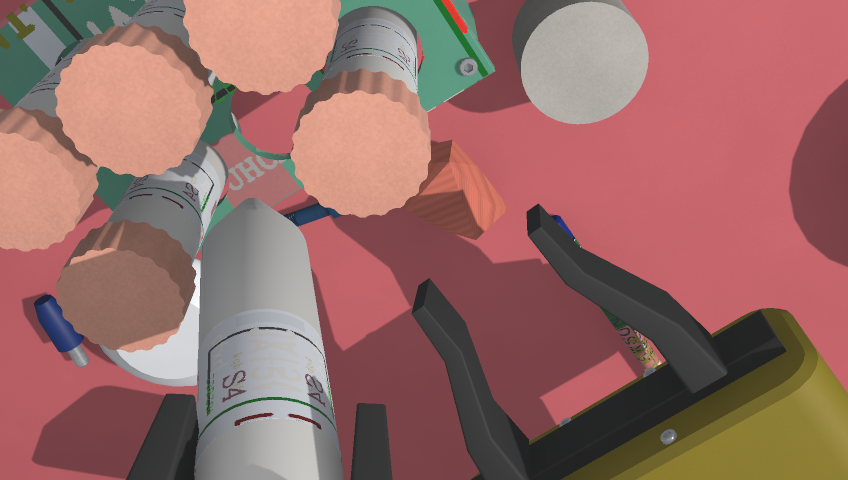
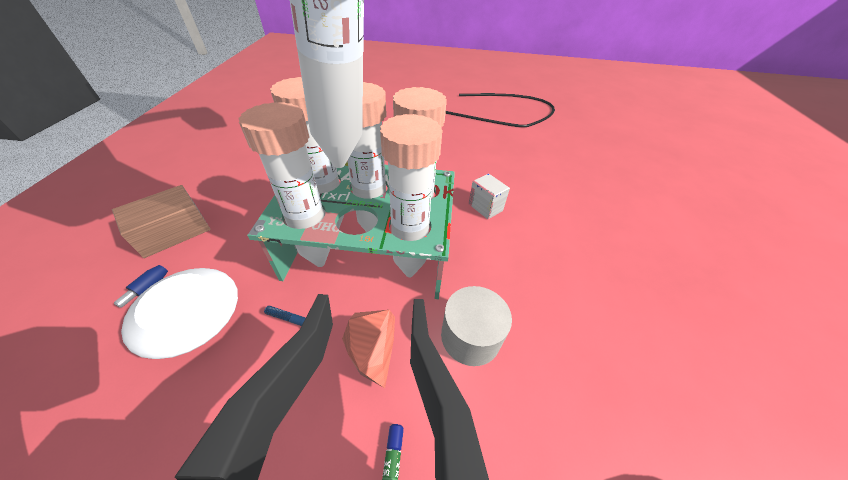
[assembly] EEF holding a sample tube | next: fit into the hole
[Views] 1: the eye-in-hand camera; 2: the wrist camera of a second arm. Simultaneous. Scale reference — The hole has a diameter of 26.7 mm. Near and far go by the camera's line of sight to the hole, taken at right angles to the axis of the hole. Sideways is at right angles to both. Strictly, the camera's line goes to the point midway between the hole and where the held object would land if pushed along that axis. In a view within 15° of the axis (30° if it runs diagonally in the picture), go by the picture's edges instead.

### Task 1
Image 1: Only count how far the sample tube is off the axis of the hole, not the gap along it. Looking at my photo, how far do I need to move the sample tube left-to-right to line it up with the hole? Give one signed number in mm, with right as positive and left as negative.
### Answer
-2 mm
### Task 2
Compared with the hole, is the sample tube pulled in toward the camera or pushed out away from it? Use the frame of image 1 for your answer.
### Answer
Pushed out
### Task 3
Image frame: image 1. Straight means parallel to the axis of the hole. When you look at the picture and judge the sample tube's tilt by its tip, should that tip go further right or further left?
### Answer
The tip should go further right.
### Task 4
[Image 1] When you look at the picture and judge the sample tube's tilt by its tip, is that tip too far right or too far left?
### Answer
The tip is too far left.
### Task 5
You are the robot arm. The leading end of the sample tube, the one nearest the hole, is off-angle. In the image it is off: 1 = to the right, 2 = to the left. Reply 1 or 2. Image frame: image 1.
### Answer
2
